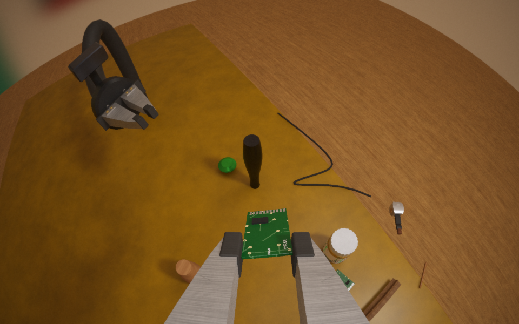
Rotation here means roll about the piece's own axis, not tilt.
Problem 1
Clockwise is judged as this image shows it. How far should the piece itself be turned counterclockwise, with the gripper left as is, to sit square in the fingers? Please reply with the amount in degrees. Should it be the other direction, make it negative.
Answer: -7
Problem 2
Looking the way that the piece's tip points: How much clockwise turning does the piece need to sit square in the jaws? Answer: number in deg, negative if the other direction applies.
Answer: 7
